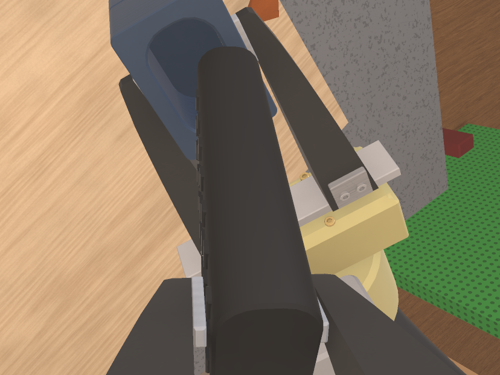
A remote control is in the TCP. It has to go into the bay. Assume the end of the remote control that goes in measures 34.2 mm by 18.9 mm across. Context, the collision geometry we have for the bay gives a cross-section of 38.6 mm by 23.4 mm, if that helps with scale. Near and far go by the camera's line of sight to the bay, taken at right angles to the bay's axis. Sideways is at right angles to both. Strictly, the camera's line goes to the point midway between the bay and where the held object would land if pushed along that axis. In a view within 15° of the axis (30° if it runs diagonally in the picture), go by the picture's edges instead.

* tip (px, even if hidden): (227, 96)
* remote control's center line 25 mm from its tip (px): (233, 141)
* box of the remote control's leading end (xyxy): [199, 47, 256, 140]
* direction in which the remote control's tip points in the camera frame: [-0.07, -0.63, 0.77]
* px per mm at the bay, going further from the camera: 2.9
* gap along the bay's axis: 6 mm
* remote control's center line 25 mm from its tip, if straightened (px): (244, 133)
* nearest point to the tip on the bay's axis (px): (202, 87)
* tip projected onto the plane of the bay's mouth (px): (223, 88)
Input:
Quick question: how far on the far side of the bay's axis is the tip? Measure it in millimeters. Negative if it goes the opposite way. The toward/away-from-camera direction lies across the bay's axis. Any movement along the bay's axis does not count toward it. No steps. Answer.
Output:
6
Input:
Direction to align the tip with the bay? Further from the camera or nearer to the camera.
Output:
nearer
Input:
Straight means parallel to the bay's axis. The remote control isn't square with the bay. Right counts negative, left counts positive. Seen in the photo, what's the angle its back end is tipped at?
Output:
8°
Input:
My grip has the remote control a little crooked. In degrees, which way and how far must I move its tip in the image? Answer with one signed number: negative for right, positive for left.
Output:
8°
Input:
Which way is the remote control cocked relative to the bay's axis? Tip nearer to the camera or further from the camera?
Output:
nearer
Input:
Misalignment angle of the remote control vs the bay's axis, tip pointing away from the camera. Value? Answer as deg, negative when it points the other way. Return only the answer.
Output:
-2
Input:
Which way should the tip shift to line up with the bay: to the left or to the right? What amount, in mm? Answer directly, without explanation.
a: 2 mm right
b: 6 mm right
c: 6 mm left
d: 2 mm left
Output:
c
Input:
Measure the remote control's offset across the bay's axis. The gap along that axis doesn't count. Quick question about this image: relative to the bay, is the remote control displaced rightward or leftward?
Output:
It's displaced rightward.
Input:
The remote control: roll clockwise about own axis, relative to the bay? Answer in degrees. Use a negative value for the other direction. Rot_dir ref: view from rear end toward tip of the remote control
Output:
28
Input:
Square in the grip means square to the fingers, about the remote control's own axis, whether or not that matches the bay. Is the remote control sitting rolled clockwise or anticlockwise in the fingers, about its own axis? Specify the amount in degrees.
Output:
0°
